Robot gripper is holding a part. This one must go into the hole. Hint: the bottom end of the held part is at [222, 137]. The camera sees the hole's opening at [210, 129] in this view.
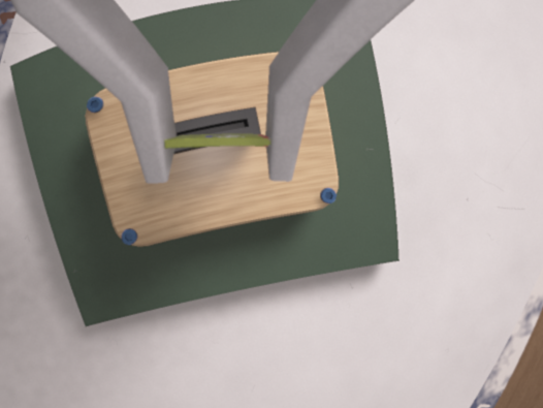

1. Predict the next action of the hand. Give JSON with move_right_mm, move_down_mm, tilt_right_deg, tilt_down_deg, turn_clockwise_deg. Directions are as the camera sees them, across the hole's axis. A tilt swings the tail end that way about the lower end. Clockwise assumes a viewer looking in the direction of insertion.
{"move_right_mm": -3.5, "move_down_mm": -3.4, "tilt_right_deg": 5, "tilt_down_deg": -6, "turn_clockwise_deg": -11}
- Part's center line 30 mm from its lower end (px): [217, 141]
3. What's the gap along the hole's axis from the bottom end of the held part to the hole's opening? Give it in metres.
Hard to tell when looking along the axis: roughly 0.0000 to 0.0130 m. A side view would help.
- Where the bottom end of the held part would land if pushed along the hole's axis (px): [221, 139]
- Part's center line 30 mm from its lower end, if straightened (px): [228, 128]
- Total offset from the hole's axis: 0.0048 m
